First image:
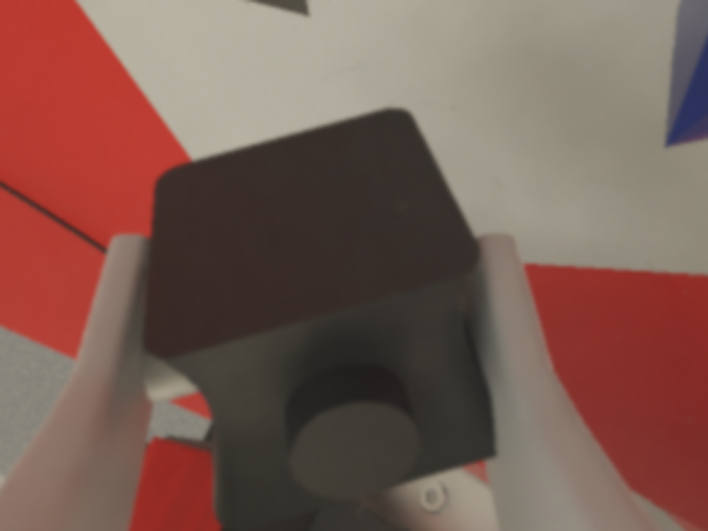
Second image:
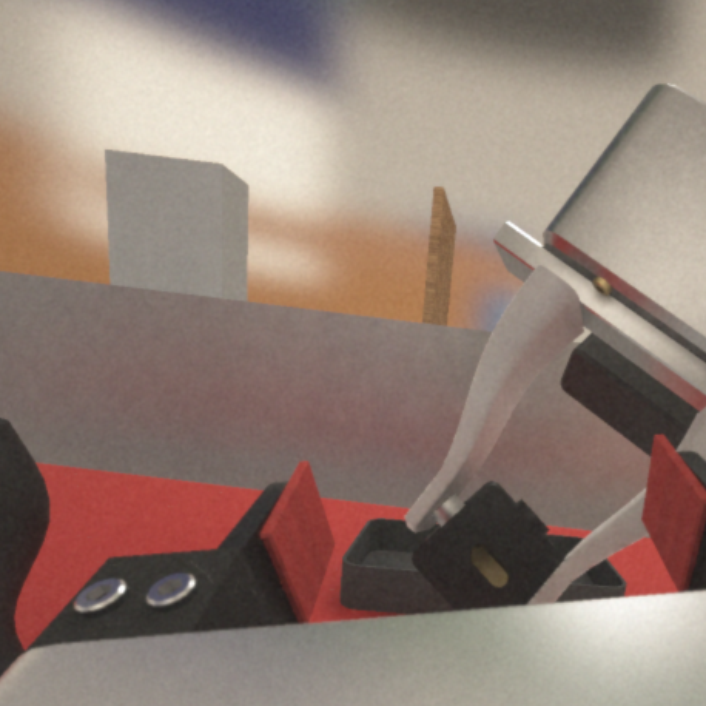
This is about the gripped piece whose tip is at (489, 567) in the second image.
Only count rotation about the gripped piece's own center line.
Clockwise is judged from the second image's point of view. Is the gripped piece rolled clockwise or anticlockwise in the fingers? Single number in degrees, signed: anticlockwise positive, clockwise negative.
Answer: -8

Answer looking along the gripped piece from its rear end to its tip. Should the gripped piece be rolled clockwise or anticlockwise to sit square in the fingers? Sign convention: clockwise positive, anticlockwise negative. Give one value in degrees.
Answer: 8

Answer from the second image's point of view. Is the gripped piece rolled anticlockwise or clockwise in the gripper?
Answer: Clockwise

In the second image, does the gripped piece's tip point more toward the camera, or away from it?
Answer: Toward
